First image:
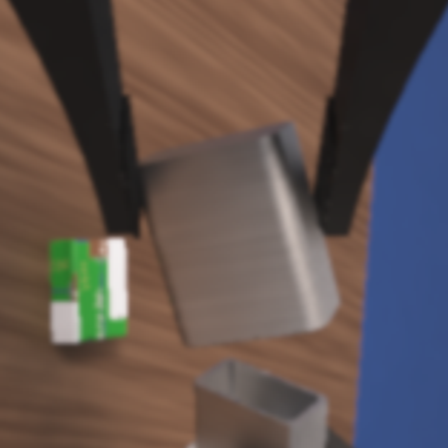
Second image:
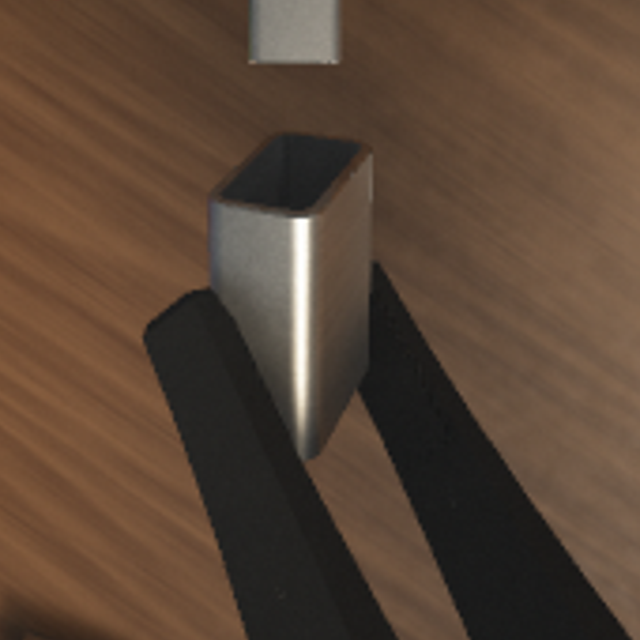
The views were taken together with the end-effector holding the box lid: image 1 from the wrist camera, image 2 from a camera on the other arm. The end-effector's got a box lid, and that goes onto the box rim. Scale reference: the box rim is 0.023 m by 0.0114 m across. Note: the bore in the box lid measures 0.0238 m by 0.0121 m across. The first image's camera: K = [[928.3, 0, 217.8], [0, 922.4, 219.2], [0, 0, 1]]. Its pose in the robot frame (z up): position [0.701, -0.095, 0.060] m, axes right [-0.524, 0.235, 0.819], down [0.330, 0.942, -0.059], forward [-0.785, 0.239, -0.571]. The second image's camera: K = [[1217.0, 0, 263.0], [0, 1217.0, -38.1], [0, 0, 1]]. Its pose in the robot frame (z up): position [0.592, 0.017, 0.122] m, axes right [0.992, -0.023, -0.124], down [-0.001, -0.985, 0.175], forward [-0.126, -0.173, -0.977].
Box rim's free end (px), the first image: (259, 390)
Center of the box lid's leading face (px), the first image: (261, 324)
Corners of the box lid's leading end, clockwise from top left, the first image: (205, 319), (343, 298), (325, 330), (176, 351)
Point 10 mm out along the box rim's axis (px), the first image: (260, 342)
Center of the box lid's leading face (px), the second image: (293, 169)
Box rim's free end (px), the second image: (292, 62)
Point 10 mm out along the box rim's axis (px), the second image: (292, 139)
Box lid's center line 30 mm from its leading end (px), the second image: (292, 376)
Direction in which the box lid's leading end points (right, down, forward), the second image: [0.00, -0.97, -0.23]
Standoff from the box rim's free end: 14 mm
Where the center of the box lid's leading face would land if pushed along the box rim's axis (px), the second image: (294, 62)
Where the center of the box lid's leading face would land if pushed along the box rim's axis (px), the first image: (259, 391)

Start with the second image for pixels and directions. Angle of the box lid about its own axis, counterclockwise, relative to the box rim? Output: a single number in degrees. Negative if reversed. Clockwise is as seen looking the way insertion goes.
+21

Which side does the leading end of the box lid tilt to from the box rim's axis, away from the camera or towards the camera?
Towards

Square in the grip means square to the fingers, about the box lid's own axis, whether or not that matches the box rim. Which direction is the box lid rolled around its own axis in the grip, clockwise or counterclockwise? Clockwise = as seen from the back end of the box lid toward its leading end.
Clockwise

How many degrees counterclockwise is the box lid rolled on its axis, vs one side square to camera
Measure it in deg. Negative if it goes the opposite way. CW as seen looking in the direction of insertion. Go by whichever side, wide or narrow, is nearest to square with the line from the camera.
+20

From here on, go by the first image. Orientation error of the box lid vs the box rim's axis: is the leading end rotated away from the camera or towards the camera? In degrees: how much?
Towards, 11°
